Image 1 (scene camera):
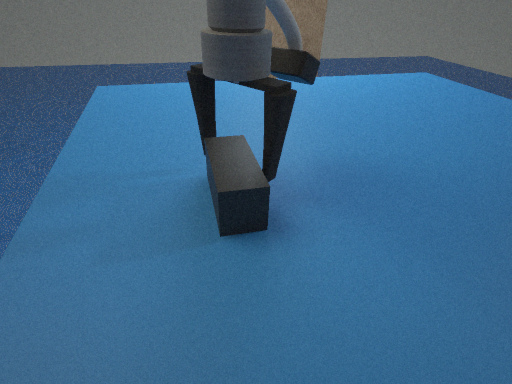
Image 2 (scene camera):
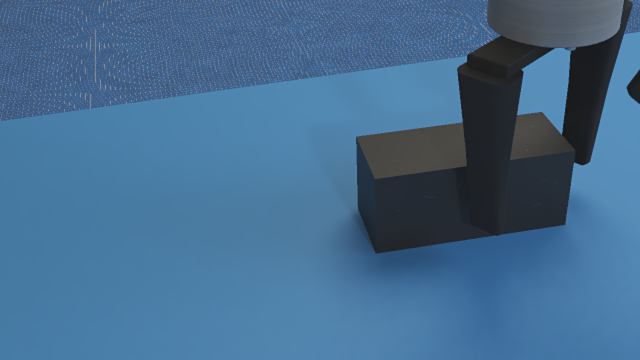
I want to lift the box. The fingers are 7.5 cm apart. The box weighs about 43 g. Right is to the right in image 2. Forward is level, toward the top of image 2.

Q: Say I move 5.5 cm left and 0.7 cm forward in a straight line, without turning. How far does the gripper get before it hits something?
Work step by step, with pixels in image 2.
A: Path of the gripper's tip: (533, 192) to (422, 188)
Height above the table: 1.6 cm to 1.6 cm
After 1.3 cm, a finger hits the box at (539, 130).
Answer: About 1.3 cm
